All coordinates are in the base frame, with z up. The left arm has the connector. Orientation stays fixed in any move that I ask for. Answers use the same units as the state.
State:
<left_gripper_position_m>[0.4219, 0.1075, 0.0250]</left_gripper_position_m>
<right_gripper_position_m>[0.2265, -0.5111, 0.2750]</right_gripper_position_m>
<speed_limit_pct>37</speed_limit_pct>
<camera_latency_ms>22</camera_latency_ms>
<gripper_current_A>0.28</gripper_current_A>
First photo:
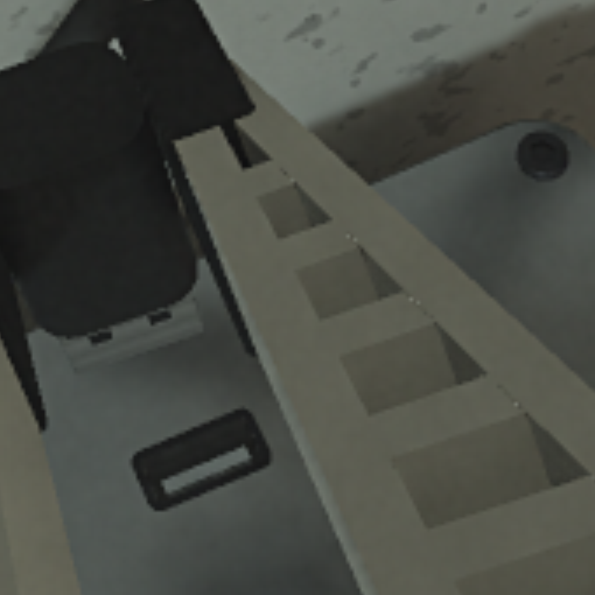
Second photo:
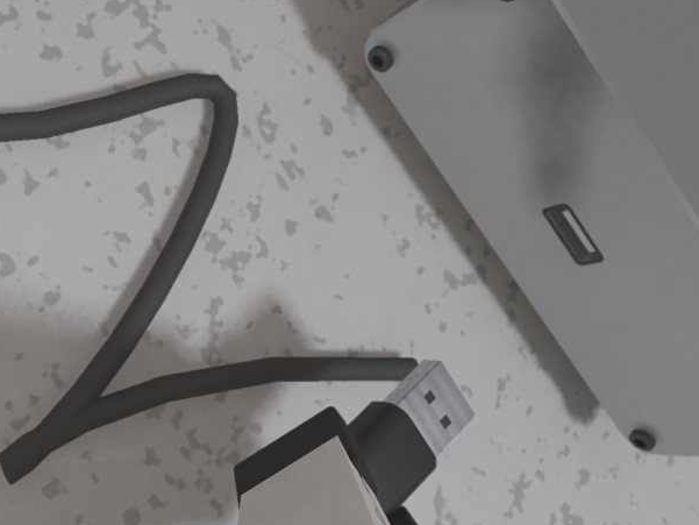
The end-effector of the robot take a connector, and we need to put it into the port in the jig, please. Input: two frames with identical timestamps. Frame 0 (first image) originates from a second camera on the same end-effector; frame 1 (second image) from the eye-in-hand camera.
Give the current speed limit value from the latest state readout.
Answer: 37%
